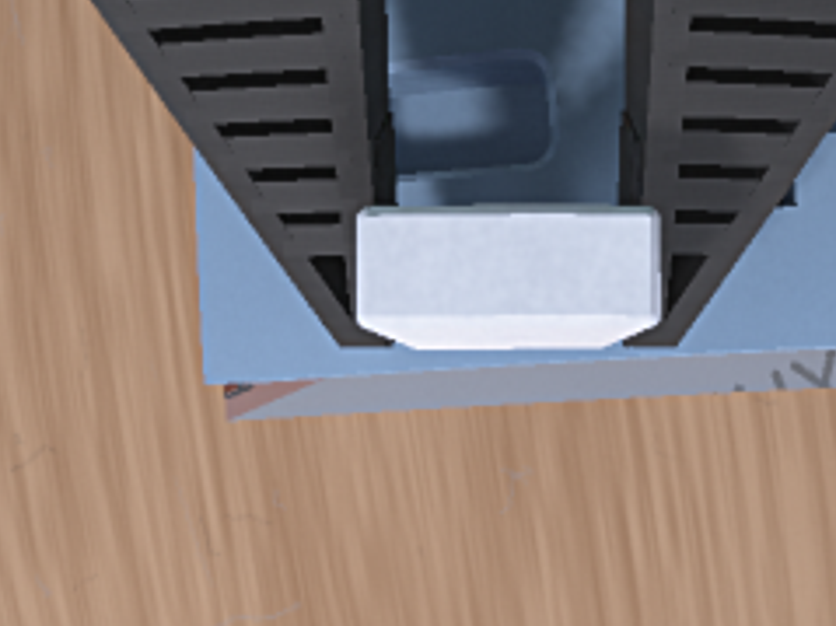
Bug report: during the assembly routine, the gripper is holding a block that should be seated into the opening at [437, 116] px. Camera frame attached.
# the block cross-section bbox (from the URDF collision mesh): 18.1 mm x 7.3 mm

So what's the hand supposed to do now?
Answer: Swing the block's back end 8° to the left, pivoting on its tip. Turn it 3° anticlockwise, as seen from its back end. Shift the block 7.2 mm to the left and 19.2 mm toward the top of the picture. Then push it straight in.

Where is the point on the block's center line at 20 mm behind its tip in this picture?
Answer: [508, 290]

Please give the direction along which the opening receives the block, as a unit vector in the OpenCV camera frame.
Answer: [0.15, -0.07, 0.99]

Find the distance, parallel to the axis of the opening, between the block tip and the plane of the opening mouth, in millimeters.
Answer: 2.2 mm

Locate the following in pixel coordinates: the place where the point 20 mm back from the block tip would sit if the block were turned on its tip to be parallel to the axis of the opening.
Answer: [472, 293]

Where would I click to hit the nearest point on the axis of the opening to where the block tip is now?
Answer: [433, 111]

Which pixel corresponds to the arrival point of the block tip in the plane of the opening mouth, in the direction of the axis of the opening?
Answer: [511, 311]
